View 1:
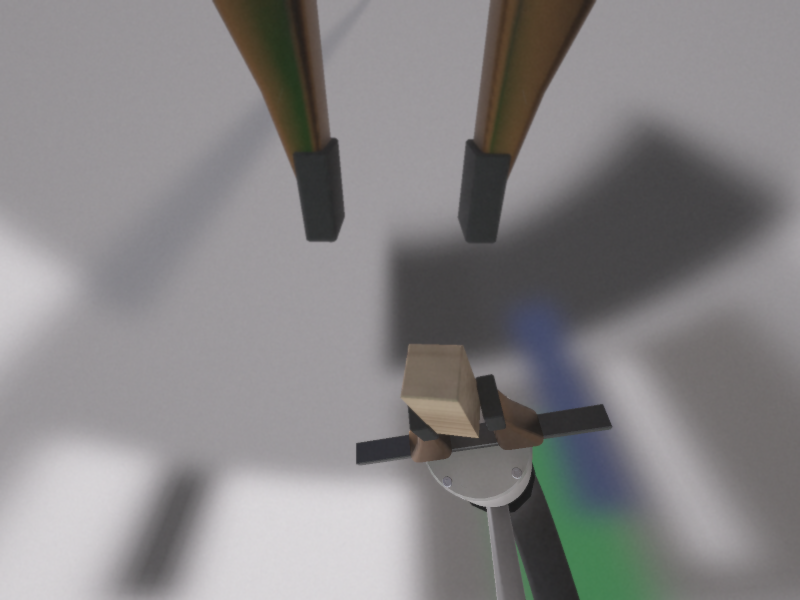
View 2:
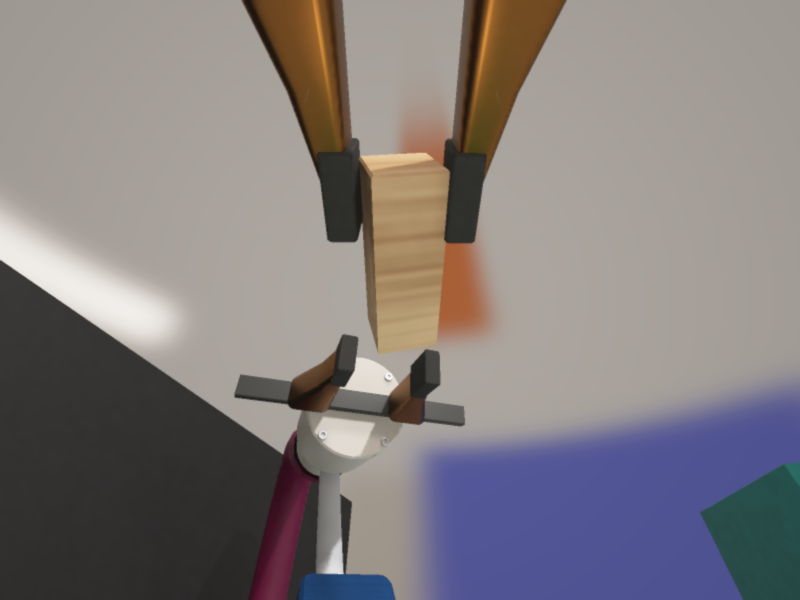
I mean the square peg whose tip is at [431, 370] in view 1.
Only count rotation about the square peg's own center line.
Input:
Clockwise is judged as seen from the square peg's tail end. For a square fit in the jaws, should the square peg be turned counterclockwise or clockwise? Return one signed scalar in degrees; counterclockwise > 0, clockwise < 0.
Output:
-15
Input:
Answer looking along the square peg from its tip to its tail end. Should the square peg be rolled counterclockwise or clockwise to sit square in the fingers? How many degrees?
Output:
counterclockwise, 15°
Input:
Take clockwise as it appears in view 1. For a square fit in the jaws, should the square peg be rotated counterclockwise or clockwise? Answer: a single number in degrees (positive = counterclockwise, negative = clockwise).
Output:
15
